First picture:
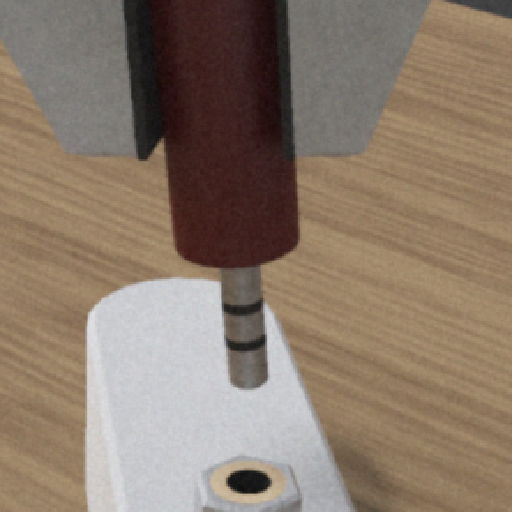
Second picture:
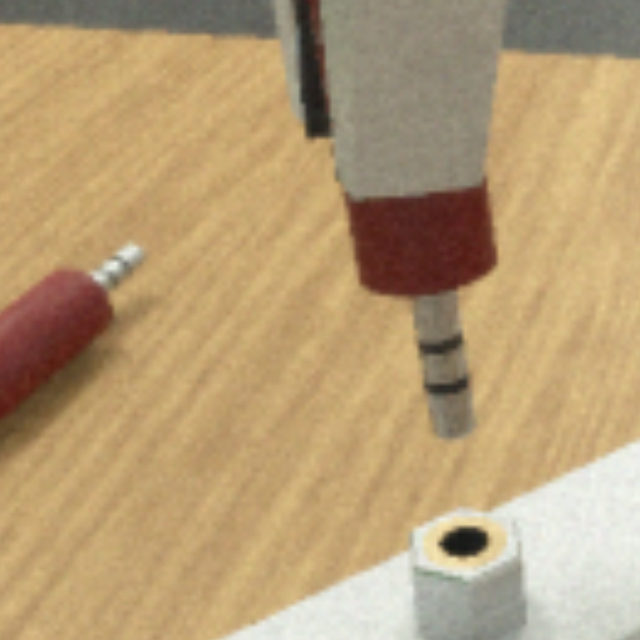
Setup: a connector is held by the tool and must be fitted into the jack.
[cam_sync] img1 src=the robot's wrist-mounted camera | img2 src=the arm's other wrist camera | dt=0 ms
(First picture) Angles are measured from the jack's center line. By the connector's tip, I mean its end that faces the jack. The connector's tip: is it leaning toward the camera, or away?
away
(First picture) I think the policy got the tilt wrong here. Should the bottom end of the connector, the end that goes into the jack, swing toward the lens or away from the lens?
toward
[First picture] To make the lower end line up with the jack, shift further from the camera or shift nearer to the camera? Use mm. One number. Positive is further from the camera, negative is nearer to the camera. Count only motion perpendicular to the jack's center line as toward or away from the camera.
0
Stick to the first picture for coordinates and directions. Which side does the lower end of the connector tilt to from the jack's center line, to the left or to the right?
Right
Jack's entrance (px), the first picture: (248, 482)
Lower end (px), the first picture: (249, 382)
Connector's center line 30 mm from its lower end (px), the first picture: (222, 57)
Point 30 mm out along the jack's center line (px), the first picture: (267, 174)
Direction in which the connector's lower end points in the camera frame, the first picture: [0.00, 0.90, 0.44]
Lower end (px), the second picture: (455, 432)
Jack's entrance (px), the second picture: (465, 542)
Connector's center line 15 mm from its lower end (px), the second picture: (426, 255)
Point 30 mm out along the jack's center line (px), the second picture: (438, 206)
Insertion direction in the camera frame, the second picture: [0.01, 0.89, 0.46]
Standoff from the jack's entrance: 10 mm
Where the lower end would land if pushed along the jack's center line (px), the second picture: (463, 538)
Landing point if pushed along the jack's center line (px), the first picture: (243, 481)
